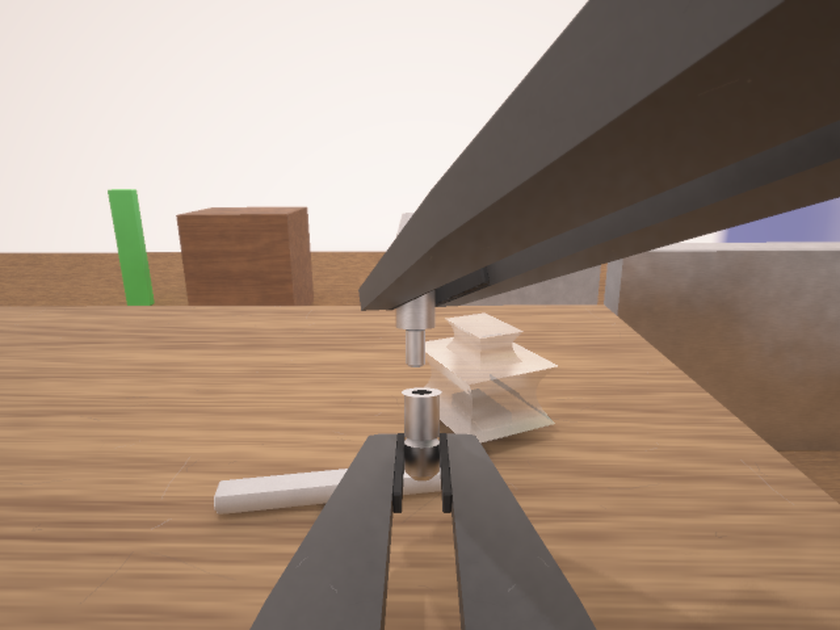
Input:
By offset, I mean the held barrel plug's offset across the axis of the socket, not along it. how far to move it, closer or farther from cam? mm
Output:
closer, 3 mm
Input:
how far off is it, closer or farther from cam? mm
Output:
farther, 3 mm
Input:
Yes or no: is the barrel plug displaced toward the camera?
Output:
No
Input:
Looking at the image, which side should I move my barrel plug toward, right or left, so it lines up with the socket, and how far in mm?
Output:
Right, 2 mm
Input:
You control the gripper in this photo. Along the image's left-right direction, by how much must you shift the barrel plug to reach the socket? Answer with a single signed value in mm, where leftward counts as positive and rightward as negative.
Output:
-2 mm
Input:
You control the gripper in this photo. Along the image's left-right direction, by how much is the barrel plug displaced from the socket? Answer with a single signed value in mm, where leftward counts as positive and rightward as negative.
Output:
+2 mm
